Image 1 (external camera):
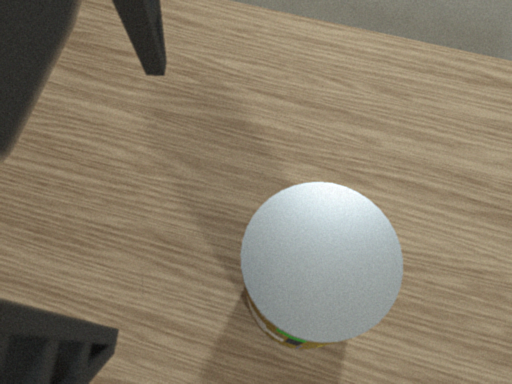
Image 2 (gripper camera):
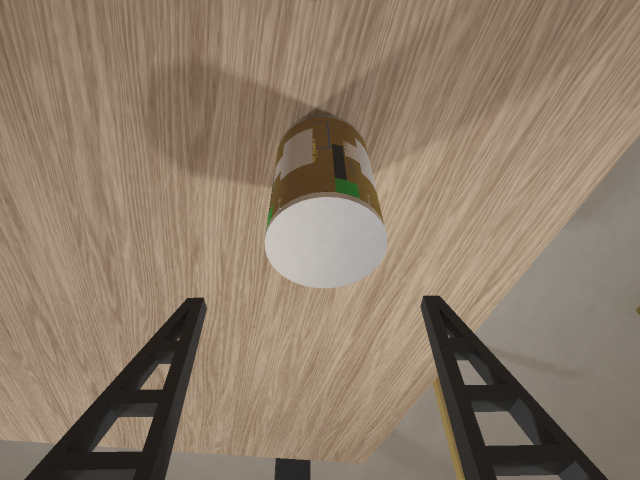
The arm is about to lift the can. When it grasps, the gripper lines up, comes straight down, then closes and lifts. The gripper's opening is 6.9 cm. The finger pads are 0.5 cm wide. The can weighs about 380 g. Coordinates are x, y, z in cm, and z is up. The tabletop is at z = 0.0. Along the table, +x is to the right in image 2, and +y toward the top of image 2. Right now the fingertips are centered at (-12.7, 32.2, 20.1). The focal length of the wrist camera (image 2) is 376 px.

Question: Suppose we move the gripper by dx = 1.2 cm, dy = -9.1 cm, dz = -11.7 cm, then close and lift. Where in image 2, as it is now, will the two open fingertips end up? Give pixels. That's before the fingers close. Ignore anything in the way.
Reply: (283, 255) and (380, 254)

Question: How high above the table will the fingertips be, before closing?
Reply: 8.4 cm

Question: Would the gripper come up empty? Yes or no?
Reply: Yes
